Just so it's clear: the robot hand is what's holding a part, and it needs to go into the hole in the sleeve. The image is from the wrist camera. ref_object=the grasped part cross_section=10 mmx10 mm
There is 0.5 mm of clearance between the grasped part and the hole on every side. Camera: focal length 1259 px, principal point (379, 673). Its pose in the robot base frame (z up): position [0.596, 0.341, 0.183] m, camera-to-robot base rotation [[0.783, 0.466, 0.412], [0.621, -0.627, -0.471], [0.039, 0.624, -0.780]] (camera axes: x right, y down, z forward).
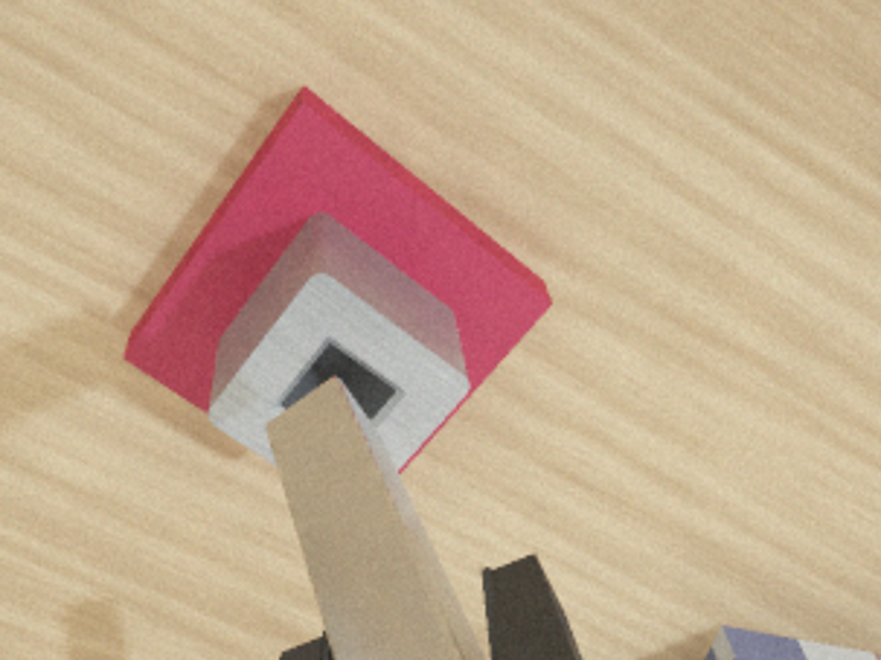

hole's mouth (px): (338, 401)
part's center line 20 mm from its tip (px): (356, 516)
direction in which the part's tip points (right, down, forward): [-0.19, -0.56, 0.80]
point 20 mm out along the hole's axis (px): (340, 477)
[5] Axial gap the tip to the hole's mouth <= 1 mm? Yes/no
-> no
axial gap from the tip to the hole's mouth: 24.8 mm
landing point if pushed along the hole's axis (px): (323, 341)
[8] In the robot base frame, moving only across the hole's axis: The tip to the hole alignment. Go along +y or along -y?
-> -y
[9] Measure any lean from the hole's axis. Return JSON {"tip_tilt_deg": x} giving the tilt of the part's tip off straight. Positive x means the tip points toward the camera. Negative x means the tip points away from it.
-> {"tip_tilt_deg": -4}
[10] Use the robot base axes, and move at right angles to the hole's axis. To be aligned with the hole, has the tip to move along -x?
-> no
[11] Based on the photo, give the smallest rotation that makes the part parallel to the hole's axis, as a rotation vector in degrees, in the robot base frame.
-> [8, -5, 0]
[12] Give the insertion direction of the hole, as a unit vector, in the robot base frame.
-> [0.00, 0.00, -1.00]
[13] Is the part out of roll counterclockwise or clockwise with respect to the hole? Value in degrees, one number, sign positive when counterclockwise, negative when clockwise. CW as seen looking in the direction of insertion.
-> -19
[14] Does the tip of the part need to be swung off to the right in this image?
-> Yes.
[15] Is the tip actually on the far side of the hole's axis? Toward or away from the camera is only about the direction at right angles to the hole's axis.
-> no
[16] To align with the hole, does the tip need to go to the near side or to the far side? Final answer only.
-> far side
